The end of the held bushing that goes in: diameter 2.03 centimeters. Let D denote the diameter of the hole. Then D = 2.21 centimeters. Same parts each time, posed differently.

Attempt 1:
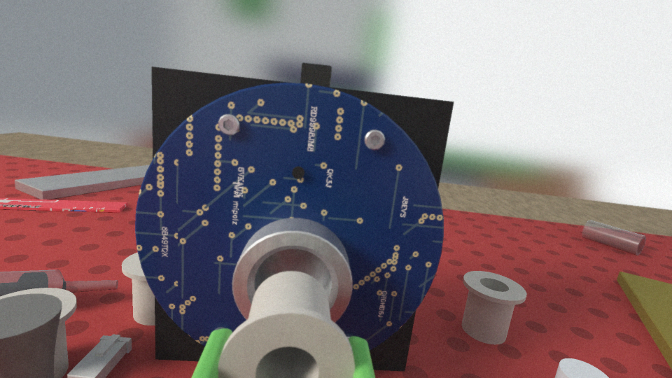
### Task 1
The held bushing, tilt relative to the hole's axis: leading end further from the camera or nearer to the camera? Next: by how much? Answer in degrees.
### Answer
1° further

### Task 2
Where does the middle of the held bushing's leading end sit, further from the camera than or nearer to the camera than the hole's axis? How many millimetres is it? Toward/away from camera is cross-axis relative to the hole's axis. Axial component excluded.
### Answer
2 mm further

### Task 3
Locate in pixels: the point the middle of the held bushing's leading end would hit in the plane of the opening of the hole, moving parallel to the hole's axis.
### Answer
[292, 294]

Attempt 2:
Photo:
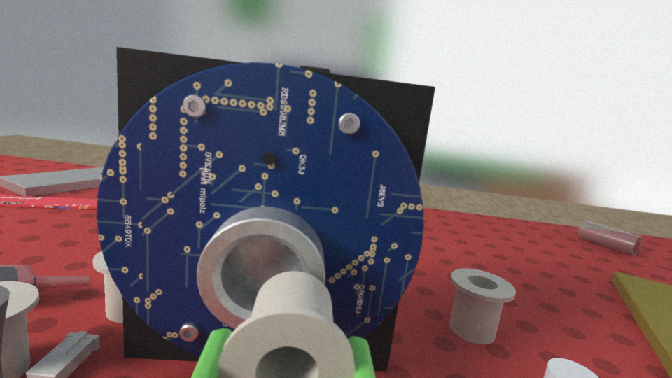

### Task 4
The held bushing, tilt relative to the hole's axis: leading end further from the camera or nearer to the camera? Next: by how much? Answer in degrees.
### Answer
0°

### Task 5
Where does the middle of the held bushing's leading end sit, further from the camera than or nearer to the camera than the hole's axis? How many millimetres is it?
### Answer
6 mm further

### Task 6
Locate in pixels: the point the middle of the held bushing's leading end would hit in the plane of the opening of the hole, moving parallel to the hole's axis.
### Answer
[294, 303]

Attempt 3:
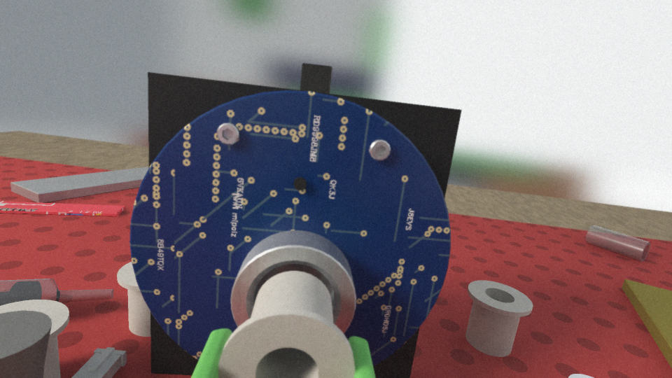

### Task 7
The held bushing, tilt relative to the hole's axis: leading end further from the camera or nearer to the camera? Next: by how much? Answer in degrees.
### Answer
0°

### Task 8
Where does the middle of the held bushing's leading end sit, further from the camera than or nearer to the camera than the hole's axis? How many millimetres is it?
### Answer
0 mm

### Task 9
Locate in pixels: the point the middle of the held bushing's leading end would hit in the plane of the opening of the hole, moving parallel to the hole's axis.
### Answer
[294, 304]
